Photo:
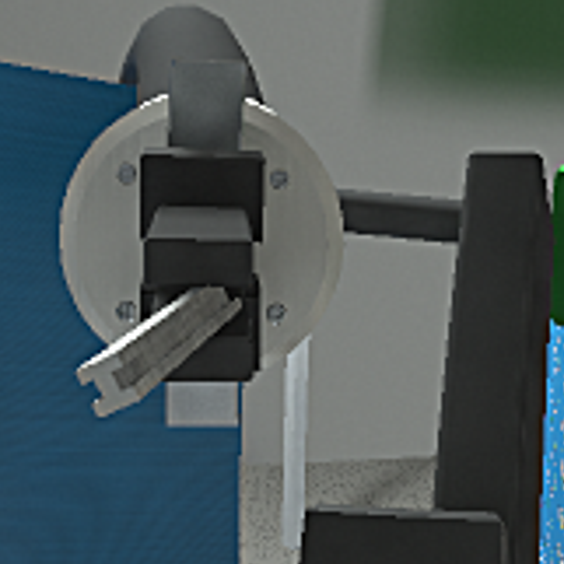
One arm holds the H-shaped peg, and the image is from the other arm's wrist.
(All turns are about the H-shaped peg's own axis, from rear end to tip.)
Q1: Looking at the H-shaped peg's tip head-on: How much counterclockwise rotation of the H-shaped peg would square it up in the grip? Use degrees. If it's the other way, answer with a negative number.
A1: -28

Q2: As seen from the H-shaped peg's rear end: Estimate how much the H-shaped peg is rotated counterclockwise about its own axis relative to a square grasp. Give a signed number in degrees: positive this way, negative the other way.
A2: -28
